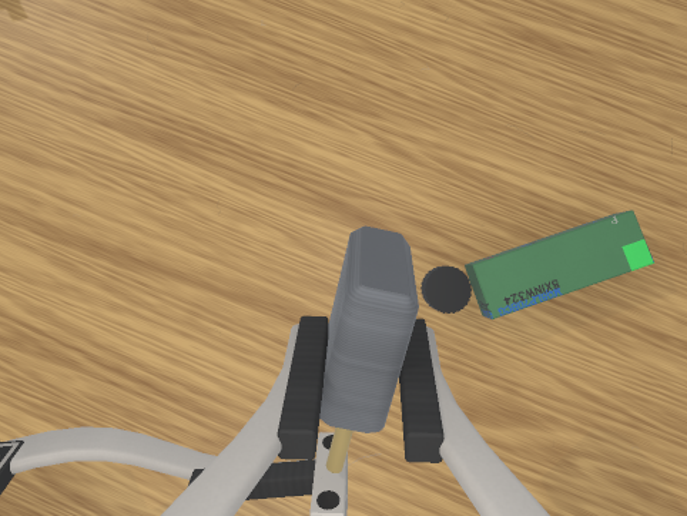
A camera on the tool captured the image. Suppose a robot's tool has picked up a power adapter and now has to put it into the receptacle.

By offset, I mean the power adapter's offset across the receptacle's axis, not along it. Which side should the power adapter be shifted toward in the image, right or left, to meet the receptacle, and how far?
Left, 1.4 mm

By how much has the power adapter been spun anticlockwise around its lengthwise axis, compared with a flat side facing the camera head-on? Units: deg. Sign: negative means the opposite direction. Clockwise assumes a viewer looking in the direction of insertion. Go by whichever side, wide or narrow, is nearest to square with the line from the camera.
8

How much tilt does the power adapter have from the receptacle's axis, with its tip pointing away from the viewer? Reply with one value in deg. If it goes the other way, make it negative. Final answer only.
1

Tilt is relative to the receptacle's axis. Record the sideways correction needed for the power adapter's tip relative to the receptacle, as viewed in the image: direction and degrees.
Right, 12°

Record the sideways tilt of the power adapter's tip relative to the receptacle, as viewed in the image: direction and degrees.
Left, 12°

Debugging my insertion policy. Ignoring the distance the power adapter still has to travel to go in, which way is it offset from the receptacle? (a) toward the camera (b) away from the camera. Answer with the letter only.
b

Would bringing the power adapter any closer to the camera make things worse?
No

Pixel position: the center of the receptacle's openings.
(330, 469)

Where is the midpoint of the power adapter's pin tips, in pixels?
(336, 439)

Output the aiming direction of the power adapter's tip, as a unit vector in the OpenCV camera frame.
[-0.22, 0.92, 0.32]

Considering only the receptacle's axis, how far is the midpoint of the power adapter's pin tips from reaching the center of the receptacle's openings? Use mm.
3.3 mm

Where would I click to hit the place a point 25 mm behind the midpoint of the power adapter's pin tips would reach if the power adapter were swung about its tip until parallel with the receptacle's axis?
(336, 359)
